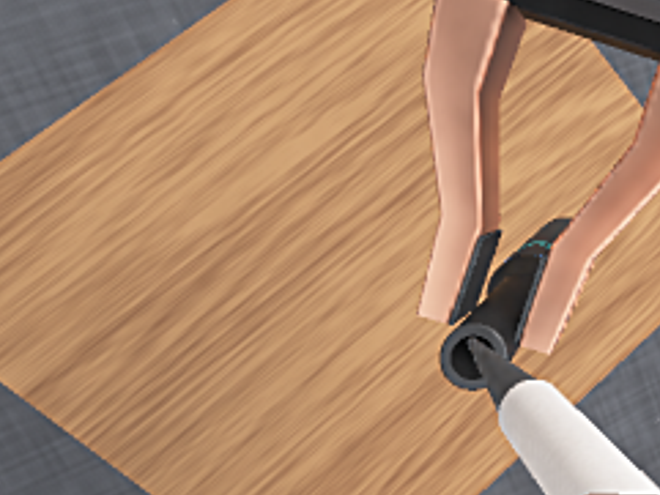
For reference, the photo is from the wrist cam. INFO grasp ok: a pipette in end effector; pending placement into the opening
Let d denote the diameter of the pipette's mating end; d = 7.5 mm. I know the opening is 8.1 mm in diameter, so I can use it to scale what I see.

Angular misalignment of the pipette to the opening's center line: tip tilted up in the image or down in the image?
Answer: down

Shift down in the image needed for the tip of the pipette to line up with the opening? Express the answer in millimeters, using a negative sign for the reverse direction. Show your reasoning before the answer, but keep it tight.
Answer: Tip at (471, 341), opening at (473, 357)
Gap along the axis ≈ 1.2 mm
Pushed straight in, it lands at (473, 340)
Its miss has a component of 17.8 px up in the image
Scale that way ≈ 5.51 px/mm
Offset = 17.8 / 5.51 = 3.2 mm
Answer: 3.2

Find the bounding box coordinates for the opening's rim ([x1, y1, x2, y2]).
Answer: [450, 335, 495, 380]

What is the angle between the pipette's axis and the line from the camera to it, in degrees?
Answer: 14°
